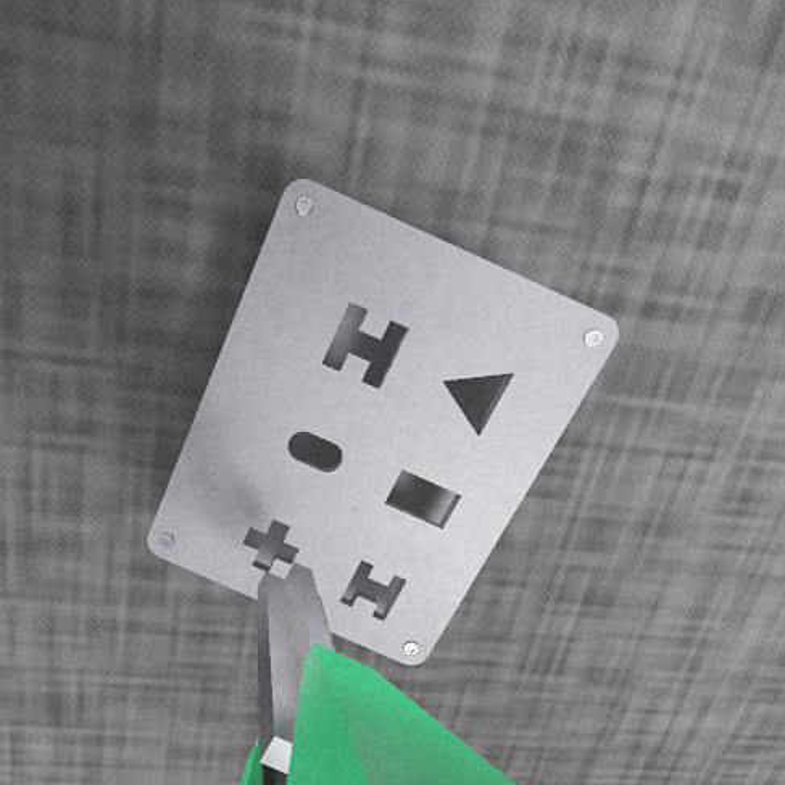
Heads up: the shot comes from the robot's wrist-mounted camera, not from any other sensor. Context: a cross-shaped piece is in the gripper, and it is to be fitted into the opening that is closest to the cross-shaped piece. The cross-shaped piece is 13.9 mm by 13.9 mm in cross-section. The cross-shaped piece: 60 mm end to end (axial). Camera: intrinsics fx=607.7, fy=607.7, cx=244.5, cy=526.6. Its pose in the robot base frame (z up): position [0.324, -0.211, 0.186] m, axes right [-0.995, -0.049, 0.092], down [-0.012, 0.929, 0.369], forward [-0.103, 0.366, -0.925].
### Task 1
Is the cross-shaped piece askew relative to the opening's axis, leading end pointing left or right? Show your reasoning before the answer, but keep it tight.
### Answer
Leading end at (288, 591)
30 mm back along its center line: (298, 657)
If it were straight, that would be at (283, 657)
The difference has a component of 14.9 px right
At about 5.64 px/mm, that's 14.9 / 5.64 = 2.6 mm
Its back end leans asin(2.6 / 30) = 5° that way, so its leading end points left
Answer: Left
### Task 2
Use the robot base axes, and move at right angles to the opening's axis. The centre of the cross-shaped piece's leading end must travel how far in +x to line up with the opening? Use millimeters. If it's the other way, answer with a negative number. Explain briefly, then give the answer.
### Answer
Move right ≈ -5.9 mm, along [-0.98, 0.05, 0.20]
Move away from the camera ≈ -0.1 mm, along [0.07, 1.00, 0.06]
x: -5.9 × -0.98 + -0.1 × 0.07 = 5.8 mm
Answer: 5.8
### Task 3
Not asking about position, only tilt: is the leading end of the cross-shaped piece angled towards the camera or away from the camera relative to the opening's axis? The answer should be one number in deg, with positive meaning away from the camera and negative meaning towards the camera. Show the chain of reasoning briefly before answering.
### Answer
If it were straight, the cross-shaped piece would be seen about 23° from end-on
It's seen about 23° from end-on
Its back end leans 23 - 23 = 0°
Answer: 0
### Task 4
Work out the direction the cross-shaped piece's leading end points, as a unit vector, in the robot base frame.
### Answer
[-0.11, 0.08, -0.99]
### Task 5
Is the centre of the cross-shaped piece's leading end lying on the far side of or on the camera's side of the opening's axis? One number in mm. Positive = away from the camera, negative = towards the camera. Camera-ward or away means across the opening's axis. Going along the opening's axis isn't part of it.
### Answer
0.1
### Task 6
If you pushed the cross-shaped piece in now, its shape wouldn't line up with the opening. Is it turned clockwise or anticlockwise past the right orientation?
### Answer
It's turned clockwise past it.
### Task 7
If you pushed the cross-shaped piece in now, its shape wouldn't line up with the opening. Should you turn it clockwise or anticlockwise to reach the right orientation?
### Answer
Turn it anticlockwise.
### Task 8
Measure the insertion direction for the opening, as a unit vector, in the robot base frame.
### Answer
[-0.20, 0.07, -0.98]
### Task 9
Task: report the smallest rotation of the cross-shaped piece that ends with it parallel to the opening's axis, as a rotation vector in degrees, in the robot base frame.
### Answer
[-1, 5, 0]
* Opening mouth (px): (270, 546)
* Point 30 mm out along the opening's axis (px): (262, 589)
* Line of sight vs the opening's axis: 19°
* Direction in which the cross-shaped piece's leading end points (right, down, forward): [0.01, -0.29, 0.96]
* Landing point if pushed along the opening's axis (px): (292, 549)
